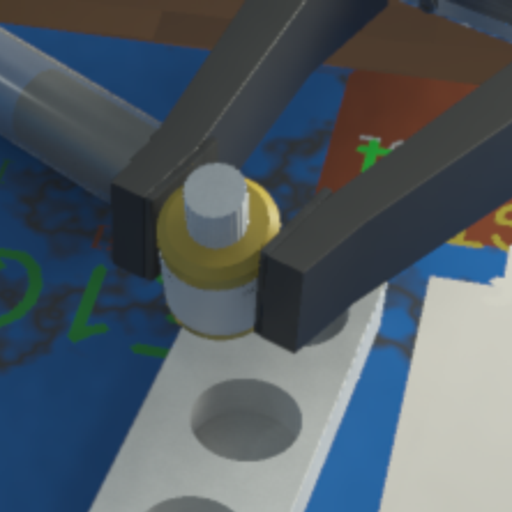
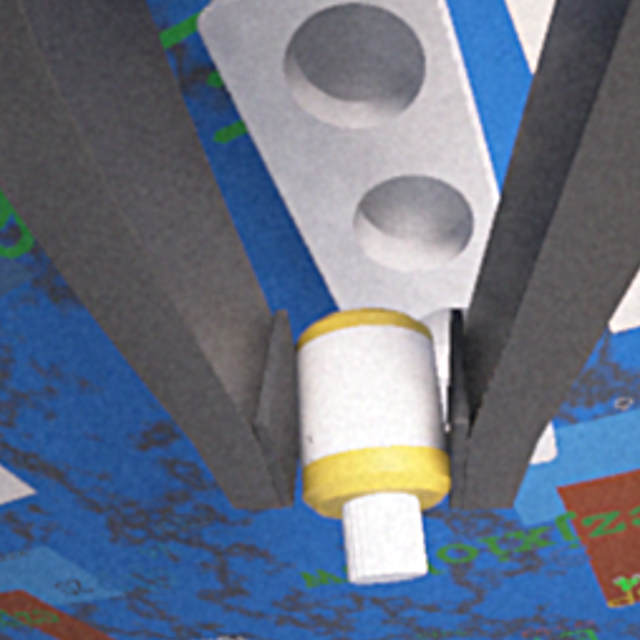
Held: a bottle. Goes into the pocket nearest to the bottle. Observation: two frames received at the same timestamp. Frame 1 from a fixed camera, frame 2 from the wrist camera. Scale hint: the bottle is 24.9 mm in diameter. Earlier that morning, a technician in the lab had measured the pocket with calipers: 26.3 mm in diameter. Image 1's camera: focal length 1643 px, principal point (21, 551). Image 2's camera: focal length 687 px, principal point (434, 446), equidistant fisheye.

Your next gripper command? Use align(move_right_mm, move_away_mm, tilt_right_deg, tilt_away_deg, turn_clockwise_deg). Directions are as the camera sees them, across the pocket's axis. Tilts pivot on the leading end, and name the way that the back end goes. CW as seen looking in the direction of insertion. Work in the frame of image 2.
align(8.8, 0.3, -8, -17, 0)
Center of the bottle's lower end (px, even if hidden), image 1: (223, 294)
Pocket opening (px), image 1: (245, 419)
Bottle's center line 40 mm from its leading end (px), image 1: (215, 198)
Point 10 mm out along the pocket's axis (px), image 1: (248, 390)
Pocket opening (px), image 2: (413, 225)
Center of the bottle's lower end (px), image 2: (363, 336)
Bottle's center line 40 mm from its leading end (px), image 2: (385, 559)
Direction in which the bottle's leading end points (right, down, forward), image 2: [-0.12, -0.94, 0.30]
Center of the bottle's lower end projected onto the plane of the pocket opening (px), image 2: (373, 222)
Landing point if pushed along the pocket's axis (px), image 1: (217, 400)
